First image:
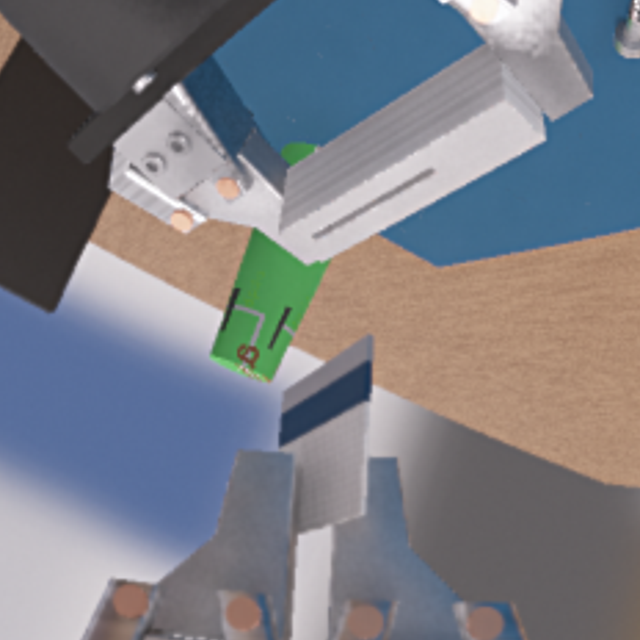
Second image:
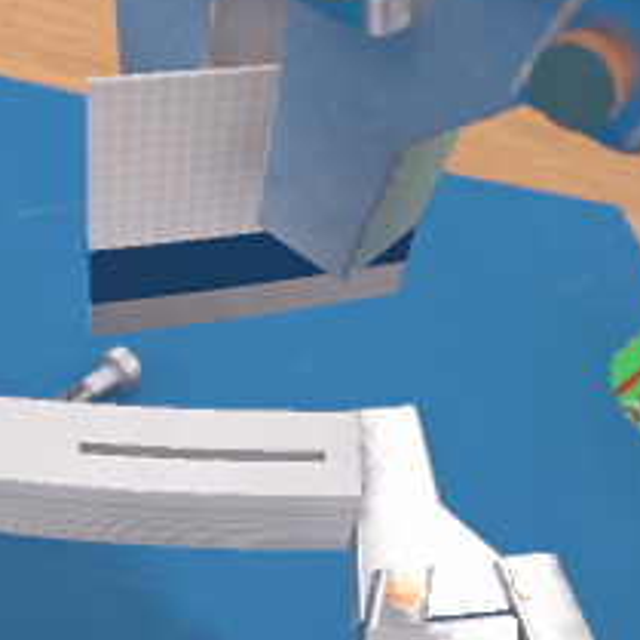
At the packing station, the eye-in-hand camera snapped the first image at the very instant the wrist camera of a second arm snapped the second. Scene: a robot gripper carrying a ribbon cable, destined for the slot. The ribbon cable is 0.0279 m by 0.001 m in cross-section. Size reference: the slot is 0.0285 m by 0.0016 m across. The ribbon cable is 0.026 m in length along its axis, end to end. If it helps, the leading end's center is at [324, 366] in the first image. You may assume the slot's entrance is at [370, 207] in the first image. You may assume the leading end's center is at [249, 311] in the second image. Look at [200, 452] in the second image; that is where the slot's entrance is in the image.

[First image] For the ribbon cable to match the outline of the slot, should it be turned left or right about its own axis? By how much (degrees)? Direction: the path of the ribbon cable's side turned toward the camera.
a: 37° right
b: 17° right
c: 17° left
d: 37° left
b

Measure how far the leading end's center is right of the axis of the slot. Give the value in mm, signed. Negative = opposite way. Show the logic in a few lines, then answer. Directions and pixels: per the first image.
Leading end at [324, 366], slot at [370, 207]
Gap along the axis ≈ 31.0 mm
Pushed straight in, it lands at [337, 211]
Its miss has a component of 32.0 px left
Scale that way ≈ 5.75 px/mm
Offset = 32.0 / 5.75 = 5.6 mm
Answer: -5.6

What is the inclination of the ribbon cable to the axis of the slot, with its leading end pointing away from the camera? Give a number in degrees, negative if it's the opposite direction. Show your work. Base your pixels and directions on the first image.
If it were straight, the ribbon cable would be seen about 60° from end-on
It's seen about 67° from end-on
Its rear end leans 67 - 60 = 7° farther from the camera, so its leading end points closer to the camera
Answer: -7

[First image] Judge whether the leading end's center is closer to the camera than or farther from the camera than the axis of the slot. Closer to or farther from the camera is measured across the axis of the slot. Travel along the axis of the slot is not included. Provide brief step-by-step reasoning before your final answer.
The first image: leading end at [324, 366], slot at [370, 207]
The second image: leading end at [249, 311], slot at [200, 452]
Let g be the gap along the axis, d the offset away from the first image's camera, and s the offset to the right in the first image
s ≈ -5.6 mm
In the first image it looks 24.6 mm out along the axis: 0.76 g + 0.65 d + 0.02 s = 24.6
In the second image it looks 4.8 mm across the axis (right is positive): 0.78 d - 0.62 s = 4.8
Solving: g = 31.1 mm, d = 1.7 mm
Answer: farther

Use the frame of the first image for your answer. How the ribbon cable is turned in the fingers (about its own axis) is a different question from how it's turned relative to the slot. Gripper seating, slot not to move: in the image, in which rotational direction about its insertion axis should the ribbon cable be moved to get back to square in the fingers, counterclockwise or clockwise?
Counterclockwise

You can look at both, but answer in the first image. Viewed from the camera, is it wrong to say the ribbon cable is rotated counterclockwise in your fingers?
Yes
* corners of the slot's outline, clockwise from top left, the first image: [309, 237], [430, 168], [436, 173], [315, 241]
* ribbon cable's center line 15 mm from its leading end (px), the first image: [318, 460]
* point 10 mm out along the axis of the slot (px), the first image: [367, 252]
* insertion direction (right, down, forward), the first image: [0.00, -0.70, 0.71]
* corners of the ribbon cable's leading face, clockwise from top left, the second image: [91, 327], [390, 285], [395, 292], [93, 336]
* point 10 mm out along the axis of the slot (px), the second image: [198, 408]
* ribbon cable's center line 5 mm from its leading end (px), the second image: [255, 272]
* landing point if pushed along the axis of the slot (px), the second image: [245, 475]
